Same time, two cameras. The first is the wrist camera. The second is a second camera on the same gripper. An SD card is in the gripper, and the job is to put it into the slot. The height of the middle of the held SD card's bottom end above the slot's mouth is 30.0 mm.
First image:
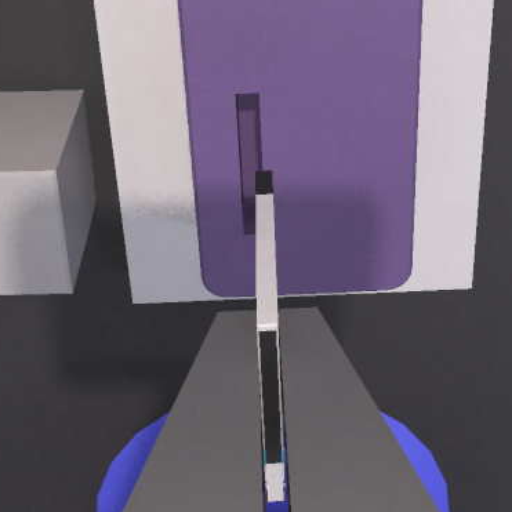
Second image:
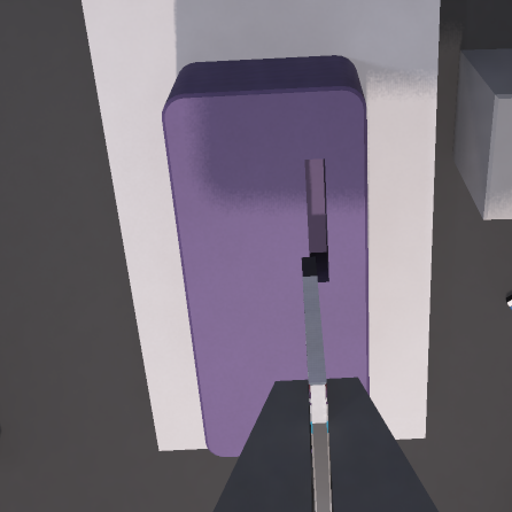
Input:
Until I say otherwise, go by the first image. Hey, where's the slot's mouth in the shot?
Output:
(251, 166)

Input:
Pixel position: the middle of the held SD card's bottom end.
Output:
(267, 250)

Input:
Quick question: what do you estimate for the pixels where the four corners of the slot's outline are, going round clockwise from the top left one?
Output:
(235, 94), (259, 93), (265, 234), (243, 235)

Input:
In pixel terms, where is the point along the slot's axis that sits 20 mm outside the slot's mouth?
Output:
(252, 232)

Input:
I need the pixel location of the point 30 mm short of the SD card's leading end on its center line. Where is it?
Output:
(271, 405)

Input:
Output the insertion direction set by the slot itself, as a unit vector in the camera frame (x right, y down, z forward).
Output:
[-0.01, -0.48, 0.88]

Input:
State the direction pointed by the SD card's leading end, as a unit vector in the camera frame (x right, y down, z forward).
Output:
[0.00, -0.48, 0.88]

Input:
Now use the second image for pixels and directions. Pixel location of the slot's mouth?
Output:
(317, 223)

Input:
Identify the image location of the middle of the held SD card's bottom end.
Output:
(311, 323)

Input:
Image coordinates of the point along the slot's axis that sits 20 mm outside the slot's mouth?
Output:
(321, 274)

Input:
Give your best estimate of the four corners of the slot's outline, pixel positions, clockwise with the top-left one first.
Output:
(304, 159), (324, 158), (329, 281), (310, 282)

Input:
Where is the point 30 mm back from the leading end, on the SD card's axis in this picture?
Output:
(320, 451)

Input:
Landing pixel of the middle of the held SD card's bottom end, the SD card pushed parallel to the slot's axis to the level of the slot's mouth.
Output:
(307, 239)

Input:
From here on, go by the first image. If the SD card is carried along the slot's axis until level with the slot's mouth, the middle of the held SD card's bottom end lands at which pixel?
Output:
(262, 147)

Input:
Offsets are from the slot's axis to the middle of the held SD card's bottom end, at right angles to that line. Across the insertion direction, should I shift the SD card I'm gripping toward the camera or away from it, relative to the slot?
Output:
I should shift it away from the camera.

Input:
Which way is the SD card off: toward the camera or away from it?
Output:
Toward the camera, 3.3 mm.

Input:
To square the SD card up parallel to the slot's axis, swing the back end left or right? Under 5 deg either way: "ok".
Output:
ok

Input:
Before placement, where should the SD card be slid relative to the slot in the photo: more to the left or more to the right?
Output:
It should be slid more to the left.

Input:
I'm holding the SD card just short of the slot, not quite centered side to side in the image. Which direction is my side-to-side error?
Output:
Rightward.

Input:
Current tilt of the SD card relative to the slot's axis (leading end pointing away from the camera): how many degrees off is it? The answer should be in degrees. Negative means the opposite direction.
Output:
0
